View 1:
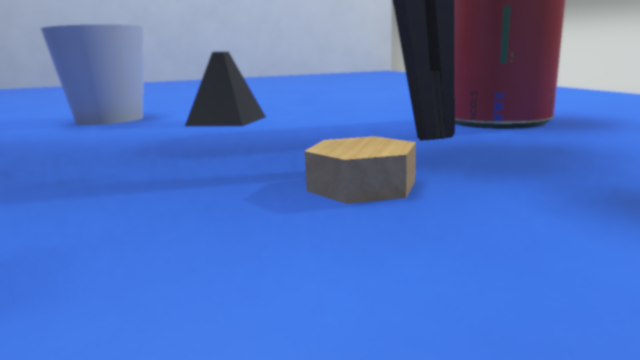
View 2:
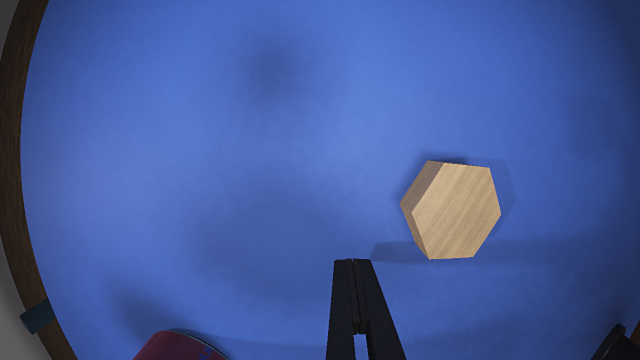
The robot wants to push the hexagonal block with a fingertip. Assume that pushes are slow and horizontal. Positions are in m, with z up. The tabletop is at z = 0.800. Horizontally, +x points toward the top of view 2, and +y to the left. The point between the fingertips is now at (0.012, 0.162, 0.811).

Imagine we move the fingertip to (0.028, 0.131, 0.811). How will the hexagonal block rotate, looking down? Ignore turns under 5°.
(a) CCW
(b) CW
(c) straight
c

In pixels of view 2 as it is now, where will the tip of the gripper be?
(432, 225)

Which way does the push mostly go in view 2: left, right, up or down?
right
